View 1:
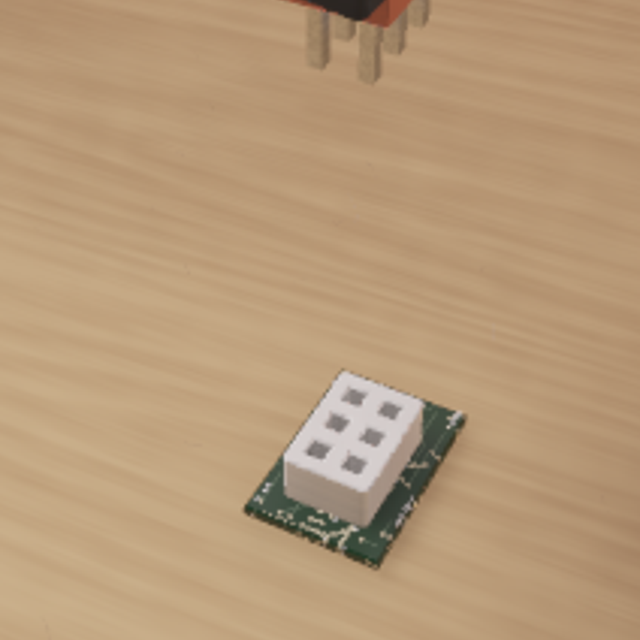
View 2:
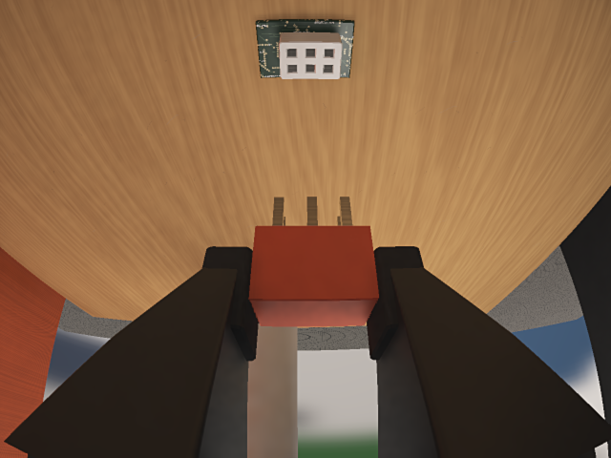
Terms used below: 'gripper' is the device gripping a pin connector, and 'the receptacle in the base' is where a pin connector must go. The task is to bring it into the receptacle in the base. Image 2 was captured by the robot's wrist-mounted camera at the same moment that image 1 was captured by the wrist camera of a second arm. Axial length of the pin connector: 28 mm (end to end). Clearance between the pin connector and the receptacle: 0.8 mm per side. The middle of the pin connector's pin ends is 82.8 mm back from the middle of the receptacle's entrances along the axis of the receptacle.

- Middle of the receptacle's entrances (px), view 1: (354, 428)
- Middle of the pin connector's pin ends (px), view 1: (369, 42)
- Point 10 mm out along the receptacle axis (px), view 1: (355, 394)
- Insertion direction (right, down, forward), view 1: [0.02, 0.60, 0.80]
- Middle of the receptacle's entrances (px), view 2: (310, 61)
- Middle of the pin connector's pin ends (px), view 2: (311, 209)
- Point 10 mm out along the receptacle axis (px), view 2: (310, 71)
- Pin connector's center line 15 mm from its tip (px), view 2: (312, 261)
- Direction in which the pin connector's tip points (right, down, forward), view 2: [0.00, -0.83, 0.56]
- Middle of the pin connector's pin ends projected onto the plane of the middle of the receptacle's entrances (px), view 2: (309, 61)
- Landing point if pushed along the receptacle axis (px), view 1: (356, 426)
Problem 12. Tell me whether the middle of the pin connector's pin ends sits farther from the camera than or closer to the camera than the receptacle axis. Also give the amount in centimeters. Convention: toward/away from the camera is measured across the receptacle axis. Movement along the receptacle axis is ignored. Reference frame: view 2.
0.00 cm
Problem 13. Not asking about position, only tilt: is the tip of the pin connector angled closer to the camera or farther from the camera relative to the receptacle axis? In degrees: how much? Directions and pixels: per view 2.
0°
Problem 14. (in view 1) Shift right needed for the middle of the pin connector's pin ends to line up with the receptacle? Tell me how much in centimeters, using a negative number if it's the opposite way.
-0.03
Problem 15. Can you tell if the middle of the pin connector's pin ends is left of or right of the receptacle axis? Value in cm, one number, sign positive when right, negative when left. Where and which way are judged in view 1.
+0.03
